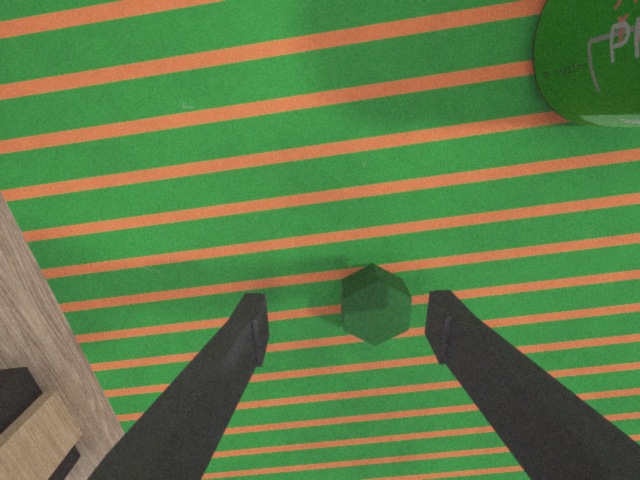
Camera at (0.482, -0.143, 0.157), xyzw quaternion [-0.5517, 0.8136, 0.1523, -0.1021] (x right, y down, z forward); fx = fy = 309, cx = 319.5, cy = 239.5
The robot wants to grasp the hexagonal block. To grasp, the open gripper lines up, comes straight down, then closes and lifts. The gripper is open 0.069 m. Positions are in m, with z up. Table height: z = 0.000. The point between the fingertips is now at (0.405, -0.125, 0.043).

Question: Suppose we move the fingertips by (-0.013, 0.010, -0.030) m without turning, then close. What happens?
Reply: A finger hits the hexagonal block on the way in.

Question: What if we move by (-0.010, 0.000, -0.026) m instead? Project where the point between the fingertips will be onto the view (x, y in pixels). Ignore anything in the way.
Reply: (349, 298)
